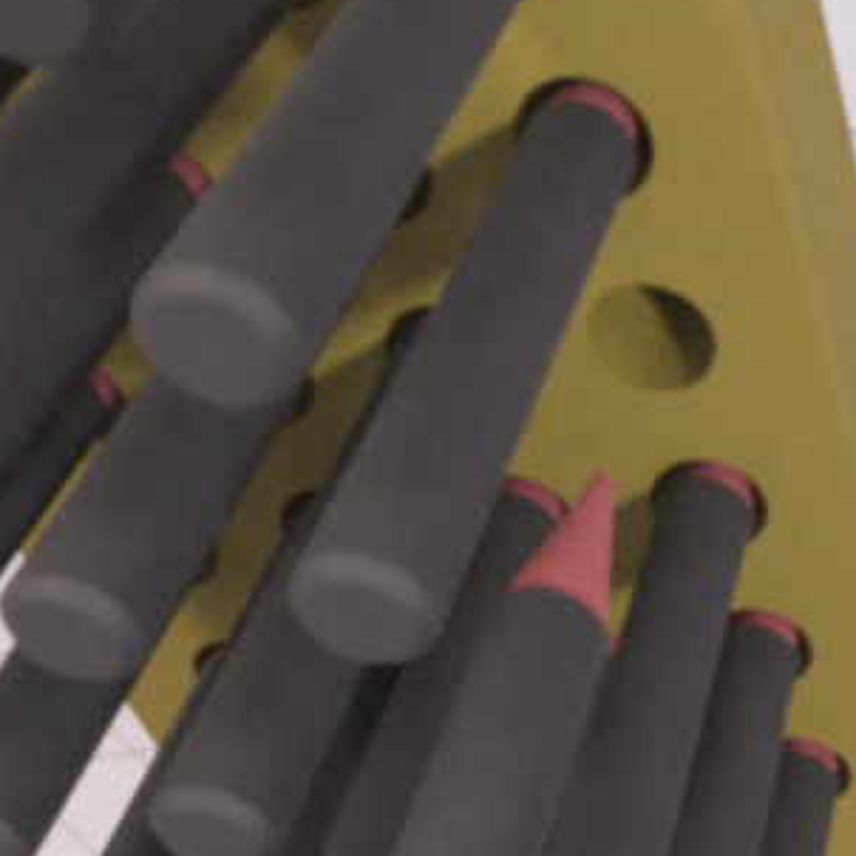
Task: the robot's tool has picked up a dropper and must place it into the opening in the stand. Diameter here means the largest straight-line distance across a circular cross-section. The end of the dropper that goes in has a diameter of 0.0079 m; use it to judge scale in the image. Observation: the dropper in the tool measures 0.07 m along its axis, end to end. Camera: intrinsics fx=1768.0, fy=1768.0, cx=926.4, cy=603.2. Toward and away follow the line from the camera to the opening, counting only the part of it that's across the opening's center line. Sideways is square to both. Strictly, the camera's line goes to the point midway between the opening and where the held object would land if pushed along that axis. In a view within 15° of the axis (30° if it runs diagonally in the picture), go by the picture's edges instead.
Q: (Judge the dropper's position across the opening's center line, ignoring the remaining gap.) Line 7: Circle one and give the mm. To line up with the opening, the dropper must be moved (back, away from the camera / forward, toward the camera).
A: Forward, toward the camera, 1.3 mm

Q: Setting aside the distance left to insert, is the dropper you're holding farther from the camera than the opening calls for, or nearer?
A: Farther
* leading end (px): (604, 478)
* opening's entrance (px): (651, 339)
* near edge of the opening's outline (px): (669, 289)
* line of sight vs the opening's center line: 38°
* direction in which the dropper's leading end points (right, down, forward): [0.10, -0.69, 0.72]
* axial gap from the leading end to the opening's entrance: 17.0 mm
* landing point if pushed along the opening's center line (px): (649, 351)
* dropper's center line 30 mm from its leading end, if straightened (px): (501, 765)
